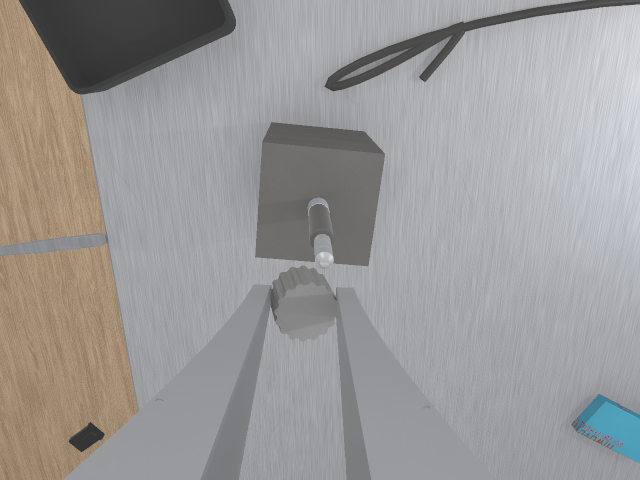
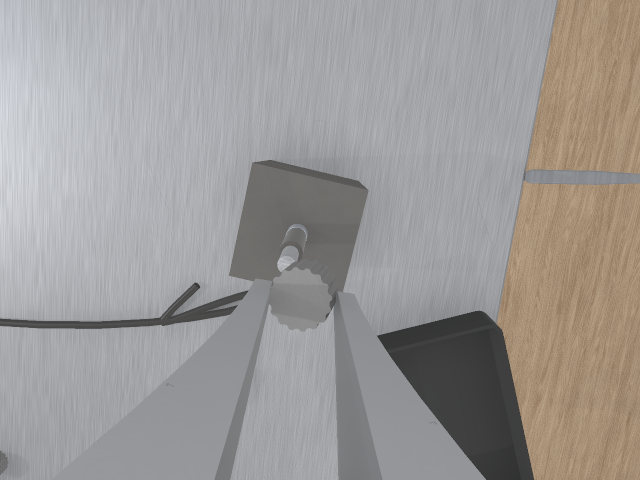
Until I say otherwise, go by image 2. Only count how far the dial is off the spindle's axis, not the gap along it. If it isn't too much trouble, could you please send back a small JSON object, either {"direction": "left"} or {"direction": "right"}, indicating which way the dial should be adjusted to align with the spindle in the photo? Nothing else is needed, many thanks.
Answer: {"direction": "left"}

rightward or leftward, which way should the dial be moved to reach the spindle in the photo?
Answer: leftward

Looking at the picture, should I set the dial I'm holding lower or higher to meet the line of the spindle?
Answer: higher

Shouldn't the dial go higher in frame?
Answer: Yes

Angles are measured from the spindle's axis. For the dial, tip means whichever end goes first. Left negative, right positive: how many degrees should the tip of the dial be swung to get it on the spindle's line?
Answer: -10°
